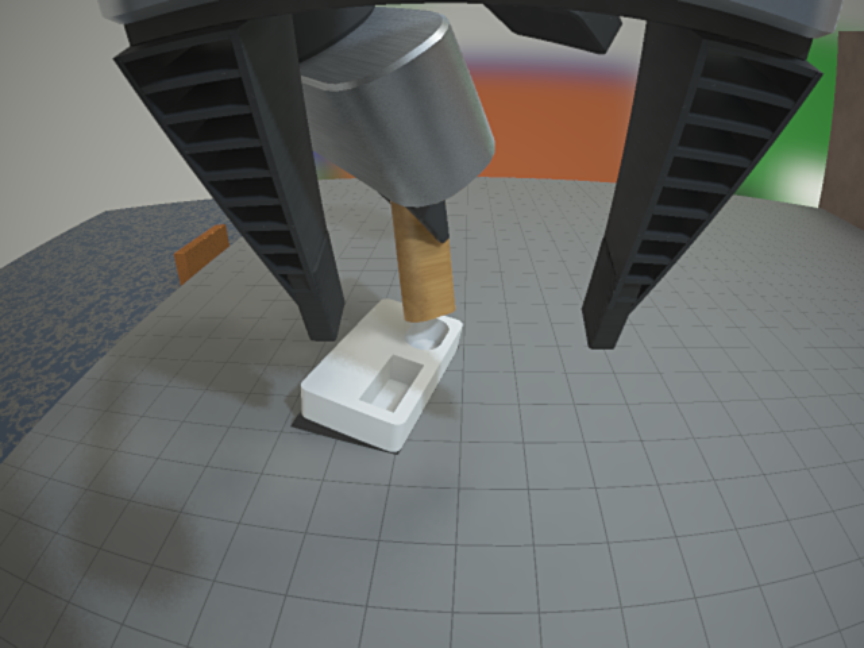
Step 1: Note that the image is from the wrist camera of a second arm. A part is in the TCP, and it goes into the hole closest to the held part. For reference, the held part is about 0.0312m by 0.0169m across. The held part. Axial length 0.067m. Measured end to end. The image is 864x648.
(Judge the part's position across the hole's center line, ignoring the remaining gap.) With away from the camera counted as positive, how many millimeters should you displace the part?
3.2 mm

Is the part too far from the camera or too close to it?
Too close to the camera, by 3.2 mm.

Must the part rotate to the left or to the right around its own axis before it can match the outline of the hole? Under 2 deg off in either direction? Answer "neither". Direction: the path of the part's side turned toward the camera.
Right

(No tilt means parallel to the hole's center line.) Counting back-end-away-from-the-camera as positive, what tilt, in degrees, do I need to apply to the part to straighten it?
-13 degrees

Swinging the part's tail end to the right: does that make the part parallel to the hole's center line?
Yes

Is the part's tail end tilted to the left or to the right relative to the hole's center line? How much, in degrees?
15 deg left
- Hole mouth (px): (427, 332)
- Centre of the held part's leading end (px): (430, 314)
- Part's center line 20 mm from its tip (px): (426, 278)
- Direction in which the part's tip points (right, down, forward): [0.10, 0.95, 0.30]
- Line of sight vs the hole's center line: 57 deg
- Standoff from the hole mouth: 14.2 mm
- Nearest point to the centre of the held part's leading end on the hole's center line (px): (431, 311)
